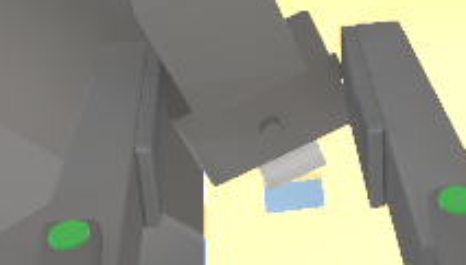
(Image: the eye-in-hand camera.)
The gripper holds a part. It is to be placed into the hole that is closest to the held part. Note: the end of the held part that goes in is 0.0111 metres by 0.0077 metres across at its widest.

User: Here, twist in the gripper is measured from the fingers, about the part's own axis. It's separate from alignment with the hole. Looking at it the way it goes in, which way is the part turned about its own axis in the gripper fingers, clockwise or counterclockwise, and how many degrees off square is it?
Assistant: 12° counterclockwise
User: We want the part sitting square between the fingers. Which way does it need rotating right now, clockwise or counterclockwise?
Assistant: It needs rotating clockwise, by 12°.
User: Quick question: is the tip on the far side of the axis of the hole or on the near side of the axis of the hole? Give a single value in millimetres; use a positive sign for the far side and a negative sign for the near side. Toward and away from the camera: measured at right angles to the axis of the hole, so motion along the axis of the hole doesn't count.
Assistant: -2.0
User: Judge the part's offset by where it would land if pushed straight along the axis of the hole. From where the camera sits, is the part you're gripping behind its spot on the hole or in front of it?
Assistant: In front
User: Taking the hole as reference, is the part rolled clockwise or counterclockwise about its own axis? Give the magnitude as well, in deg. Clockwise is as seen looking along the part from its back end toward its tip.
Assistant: Counterclockwise, 12°
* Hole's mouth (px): (293,192)
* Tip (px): (293,162)
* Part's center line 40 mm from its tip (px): (214,11)
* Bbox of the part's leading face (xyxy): [261, 136, 326, 190]
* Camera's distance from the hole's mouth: 18.6 cm
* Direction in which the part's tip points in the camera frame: [0.31, 0.73, 0.61]
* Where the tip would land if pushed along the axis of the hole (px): (298,201)
